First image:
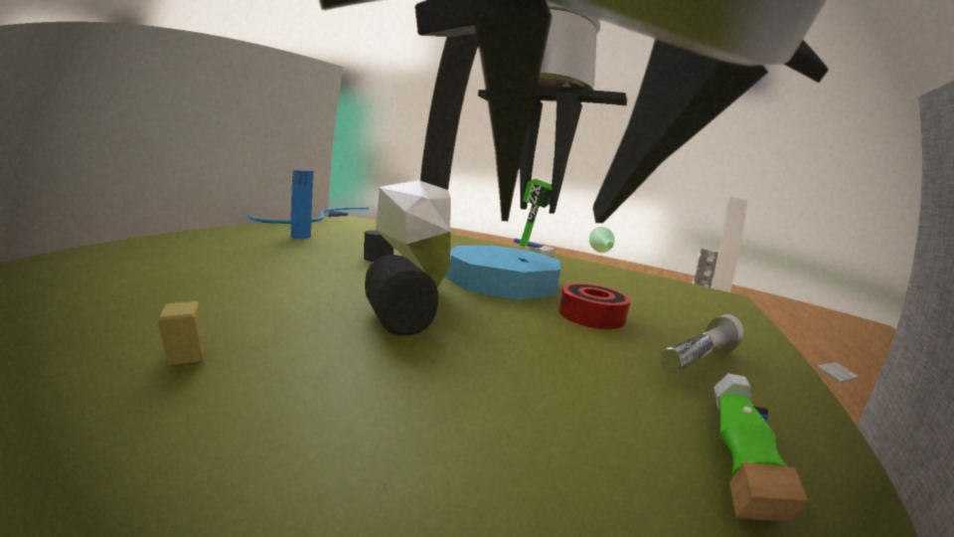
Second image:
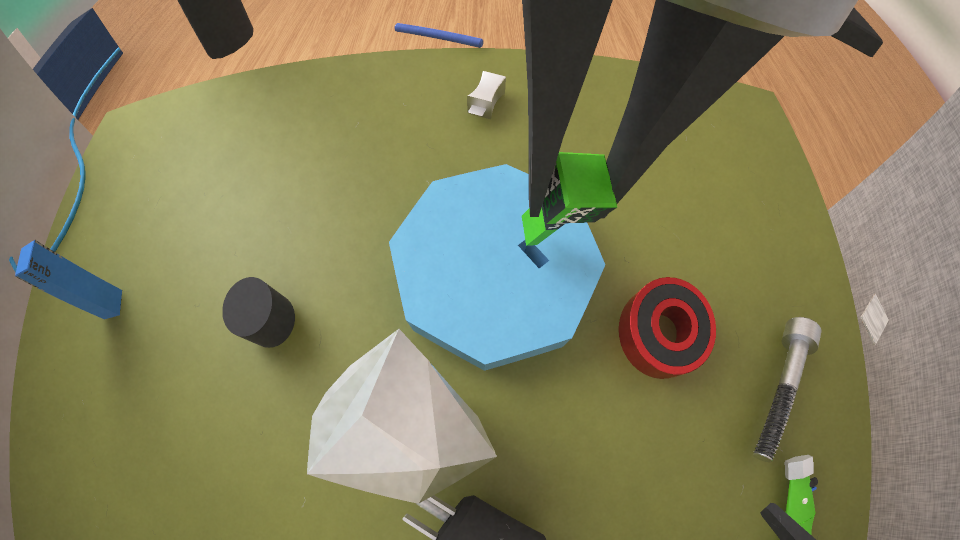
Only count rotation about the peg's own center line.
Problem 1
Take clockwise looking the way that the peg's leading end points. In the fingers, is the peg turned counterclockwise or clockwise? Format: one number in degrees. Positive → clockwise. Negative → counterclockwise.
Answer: -7

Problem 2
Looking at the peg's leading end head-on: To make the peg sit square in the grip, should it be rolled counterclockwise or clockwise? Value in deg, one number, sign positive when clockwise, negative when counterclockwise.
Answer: -7

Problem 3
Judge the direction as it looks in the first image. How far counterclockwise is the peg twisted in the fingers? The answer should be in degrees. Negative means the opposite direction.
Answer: 7

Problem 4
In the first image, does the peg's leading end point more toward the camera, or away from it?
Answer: Away
